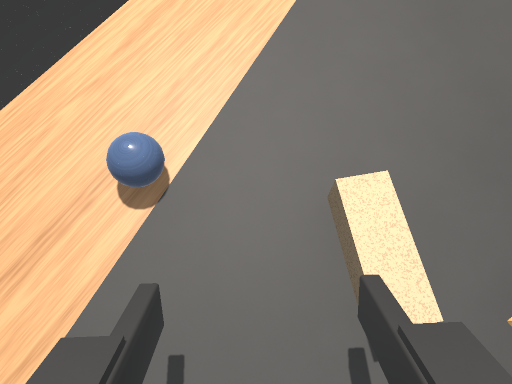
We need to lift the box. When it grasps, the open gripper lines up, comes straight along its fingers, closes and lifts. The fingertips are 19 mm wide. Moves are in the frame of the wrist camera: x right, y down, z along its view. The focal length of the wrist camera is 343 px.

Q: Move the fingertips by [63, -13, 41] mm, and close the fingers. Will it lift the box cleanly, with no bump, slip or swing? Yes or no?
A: Yes

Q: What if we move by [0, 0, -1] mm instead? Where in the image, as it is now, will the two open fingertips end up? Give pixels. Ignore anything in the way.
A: [160, 306] and [359, 298]

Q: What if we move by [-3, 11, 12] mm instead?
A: [161, 323] and [341, 316]

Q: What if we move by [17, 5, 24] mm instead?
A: [214, 299] and [380, 292]

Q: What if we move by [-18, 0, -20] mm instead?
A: [86, 326] and [320, 316]

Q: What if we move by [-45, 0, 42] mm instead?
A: [94, 277] and [242, 271]

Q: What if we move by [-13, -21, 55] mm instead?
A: [165, 231] and [302, 226]
